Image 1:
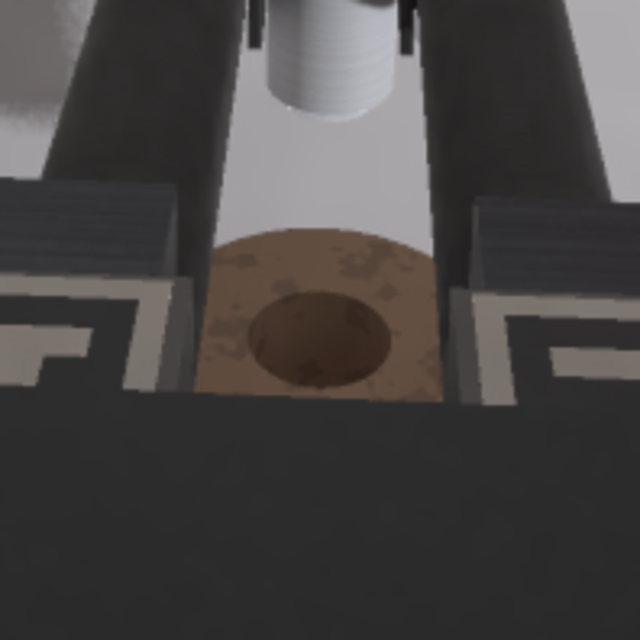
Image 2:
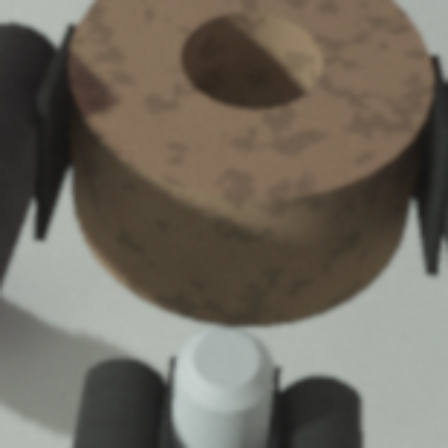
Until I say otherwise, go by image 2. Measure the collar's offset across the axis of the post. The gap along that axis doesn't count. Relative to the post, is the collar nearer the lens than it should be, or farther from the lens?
Farther
